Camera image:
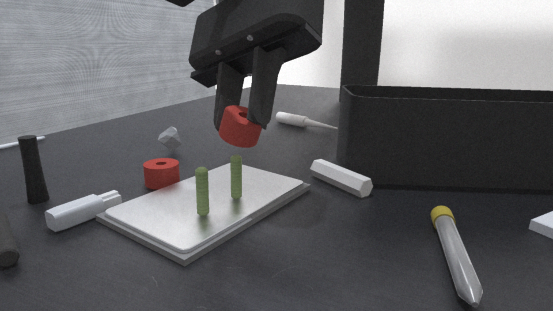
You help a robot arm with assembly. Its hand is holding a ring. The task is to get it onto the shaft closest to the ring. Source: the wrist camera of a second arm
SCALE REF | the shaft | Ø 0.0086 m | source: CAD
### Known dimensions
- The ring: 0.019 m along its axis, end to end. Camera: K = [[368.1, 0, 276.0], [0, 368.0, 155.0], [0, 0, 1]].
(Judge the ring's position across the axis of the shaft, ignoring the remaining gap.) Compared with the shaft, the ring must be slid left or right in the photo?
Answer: Left

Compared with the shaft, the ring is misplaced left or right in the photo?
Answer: Right

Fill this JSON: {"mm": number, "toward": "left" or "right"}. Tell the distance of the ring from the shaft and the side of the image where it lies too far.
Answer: {"mm": 1.6, "toward": "right"}

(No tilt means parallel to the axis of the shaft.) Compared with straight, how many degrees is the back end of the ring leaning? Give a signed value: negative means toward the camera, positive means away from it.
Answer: -13.6°

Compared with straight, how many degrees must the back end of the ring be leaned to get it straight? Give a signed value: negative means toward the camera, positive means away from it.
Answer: +13.6°

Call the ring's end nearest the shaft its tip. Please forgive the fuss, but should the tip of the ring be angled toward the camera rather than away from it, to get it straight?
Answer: Yes

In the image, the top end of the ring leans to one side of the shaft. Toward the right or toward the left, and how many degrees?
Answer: Toward the right, 15.1°
